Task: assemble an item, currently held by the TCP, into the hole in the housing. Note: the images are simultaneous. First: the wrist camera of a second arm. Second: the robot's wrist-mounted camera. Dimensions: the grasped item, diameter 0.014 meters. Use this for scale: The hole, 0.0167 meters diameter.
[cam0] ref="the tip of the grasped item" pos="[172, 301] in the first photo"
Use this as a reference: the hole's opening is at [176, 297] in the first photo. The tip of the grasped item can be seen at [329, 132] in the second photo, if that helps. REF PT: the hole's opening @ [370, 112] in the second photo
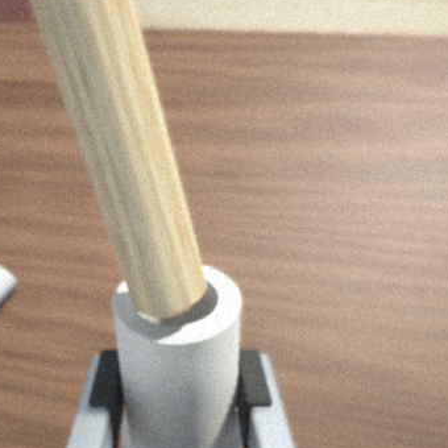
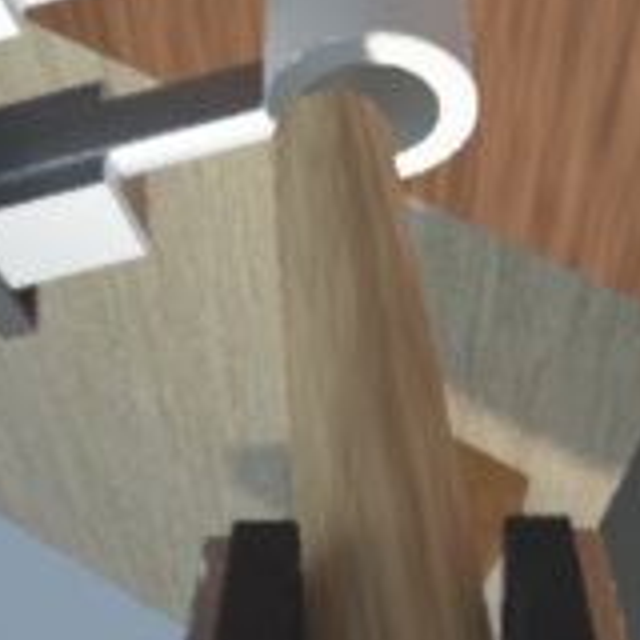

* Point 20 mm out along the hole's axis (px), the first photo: [172, 204]
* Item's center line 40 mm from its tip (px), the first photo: [105, 79]
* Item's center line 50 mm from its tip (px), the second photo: [373, 458]
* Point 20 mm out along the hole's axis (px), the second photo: [375, 249]
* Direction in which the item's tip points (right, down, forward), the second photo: [-0.10, -0.57, 0.82]
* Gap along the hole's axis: 2.6 mm
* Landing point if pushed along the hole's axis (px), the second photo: [329, 115]
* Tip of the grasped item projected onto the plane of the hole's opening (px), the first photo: [172, 312]

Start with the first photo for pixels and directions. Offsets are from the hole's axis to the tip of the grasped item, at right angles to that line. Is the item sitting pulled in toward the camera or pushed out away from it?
Pulled in toward the camera, 4.7 mm.

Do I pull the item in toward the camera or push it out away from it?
Push it out away from the camera, 4.7 mm.

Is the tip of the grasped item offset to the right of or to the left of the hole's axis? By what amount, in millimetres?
Left, 0.8 mm

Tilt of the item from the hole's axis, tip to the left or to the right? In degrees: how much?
Right, 12.1°

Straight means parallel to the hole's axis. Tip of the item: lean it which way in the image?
Left

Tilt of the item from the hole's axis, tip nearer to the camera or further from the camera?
Nearer

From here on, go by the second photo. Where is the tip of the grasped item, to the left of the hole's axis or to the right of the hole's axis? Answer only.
Left

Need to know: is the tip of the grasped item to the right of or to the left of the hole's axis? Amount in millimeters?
Left, 4.7 mm
